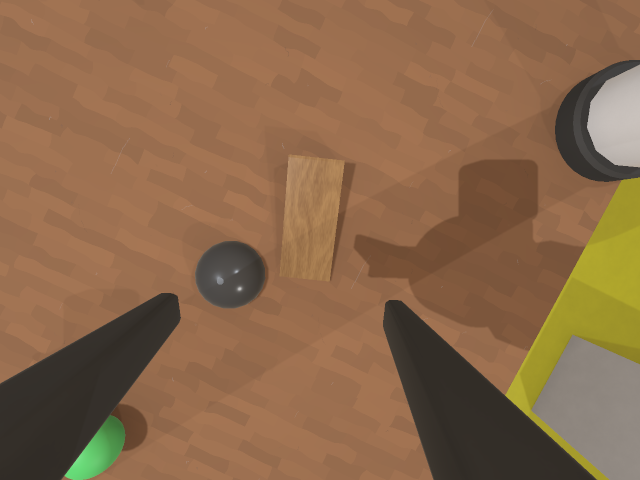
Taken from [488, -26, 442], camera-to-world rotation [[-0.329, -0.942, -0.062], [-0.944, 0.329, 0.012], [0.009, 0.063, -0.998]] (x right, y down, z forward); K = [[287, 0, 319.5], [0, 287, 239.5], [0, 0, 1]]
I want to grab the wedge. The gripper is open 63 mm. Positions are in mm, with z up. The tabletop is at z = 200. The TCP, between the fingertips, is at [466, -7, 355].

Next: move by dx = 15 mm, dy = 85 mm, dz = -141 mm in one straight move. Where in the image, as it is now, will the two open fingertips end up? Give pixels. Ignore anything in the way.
[158, 271] and [237, 274]

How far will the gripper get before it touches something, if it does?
About 153 mm
